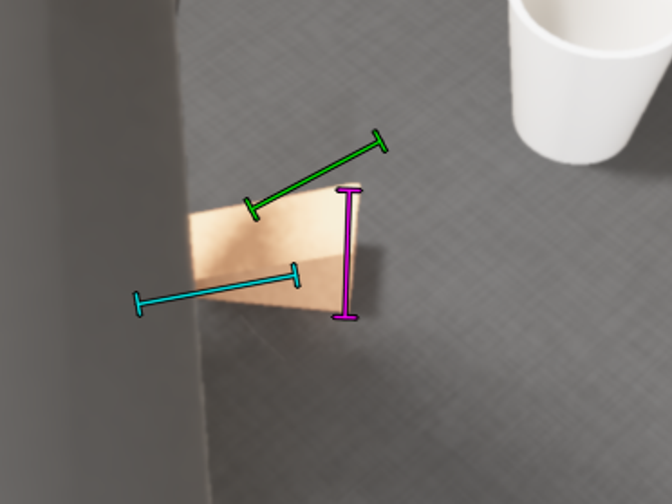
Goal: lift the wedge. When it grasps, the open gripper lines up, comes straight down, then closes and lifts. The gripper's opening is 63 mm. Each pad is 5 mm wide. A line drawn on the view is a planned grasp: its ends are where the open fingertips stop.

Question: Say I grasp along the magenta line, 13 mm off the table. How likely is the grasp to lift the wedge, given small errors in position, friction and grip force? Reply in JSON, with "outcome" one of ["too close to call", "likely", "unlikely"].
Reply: {"outcome": "likely"}
